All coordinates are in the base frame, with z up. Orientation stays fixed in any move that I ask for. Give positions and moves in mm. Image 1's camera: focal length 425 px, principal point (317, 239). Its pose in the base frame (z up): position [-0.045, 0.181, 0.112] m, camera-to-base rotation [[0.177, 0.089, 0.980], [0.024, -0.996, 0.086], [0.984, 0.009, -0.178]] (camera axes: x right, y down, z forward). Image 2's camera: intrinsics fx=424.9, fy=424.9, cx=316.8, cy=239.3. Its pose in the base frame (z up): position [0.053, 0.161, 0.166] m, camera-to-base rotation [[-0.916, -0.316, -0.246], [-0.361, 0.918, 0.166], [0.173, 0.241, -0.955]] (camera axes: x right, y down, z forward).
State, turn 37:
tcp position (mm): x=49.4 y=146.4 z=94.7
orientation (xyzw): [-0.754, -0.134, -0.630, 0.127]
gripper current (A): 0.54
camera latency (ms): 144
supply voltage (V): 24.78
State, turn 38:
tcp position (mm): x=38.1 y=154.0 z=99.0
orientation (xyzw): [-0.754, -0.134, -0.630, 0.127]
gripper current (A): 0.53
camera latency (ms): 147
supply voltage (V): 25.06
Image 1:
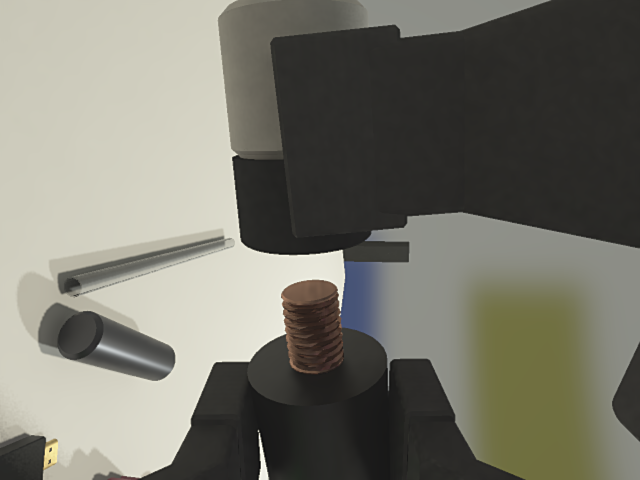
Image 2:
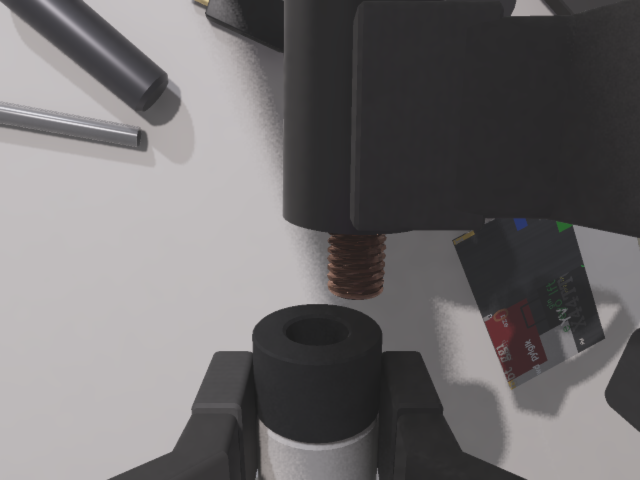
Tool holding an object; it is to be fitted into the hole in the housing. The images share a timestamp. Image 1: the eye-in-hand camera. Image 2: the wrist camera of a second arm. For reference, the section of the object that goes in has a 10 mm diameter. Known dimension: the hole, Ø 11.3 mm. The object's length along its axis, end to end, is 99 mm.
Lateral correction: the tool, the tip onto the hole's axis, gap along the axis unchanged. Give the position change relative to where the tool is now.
x=6.1 y=2.4 z=-1.4

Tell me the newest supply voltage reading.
25.06 V
